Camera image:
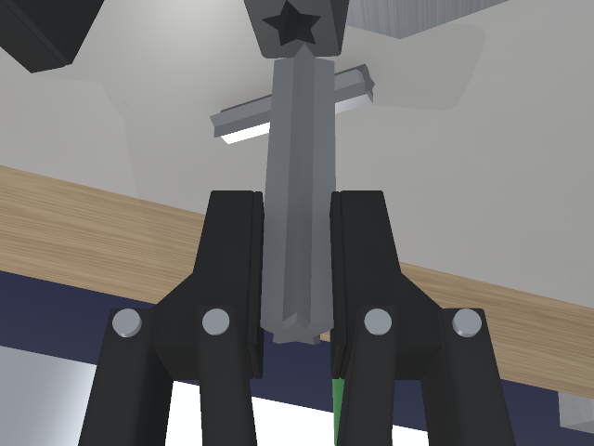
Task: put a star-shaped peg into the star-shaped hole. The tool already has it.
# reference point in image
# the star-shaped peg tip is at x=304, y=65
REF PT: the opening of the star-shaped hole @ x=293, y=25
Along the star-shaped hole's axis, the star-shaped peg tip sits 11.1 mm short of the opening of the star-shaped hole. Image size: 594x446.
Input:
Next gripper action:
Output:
Tilt the star-shaped peg's rear end 6 deg left and 6 deg away from the camera, pivoting on its tip. Turn it 11 deg counterclockwise, as seen from its rear end. Shift the star-shaped peg 5.0 mm left and 1.7 mm towards the camera. Then guide it straight in.

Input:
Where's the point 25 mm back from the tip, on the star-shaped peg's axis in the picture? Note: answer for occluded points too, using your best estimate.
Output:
x=302, y=138

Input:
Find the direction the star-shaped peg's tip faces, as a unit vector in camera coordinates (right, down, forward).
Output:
[0.03, -0.84, 0.54]

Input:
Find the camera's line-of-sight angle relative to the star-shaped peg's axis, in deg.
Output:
42

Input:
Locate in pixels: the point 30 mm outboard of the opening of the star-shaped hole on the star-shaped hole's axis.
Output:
x=273, y=114

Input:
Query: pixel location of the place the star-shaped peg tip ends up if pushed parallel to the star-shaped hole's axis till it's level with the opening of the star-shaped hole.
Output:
x=310, y=34
